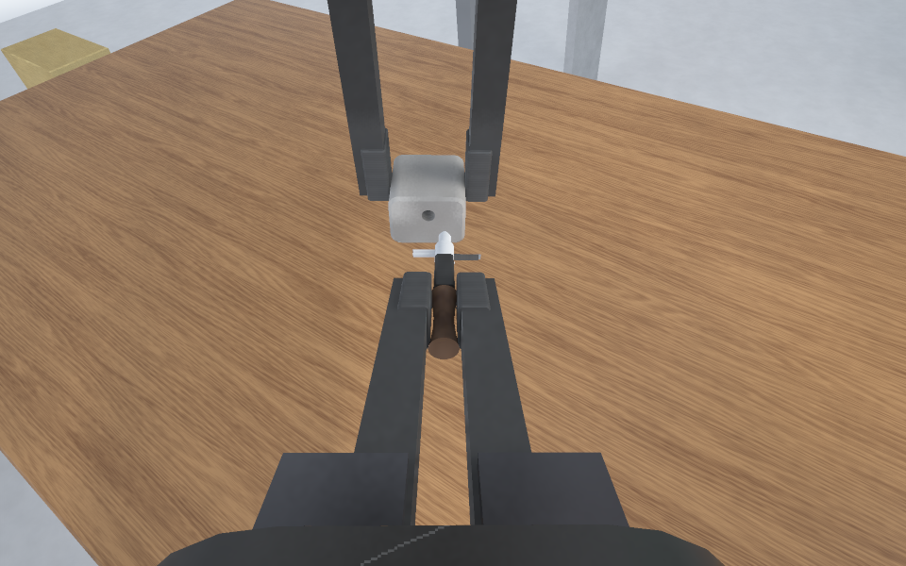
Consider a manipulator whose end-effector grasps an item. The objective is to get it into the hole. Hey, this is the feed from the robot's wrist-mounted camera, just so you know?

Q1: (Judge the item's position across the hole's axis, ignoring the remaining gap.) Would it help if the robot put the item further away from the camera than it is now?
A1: No

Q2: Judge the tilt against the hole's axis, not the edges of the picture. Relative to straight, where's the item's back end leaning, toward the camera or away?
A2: It's leaning toward the camera.
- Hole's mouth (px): [428, 215]
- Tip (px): [444, 233]
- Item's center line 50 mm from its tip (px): [443, 328]
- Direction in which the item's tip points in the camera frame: [-0.02, -0.63, 0.77]
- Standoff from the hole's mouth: 7 mm
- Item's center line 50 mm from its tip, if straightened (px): [444, 337]
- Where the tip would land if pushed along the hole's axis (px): [444, 221]
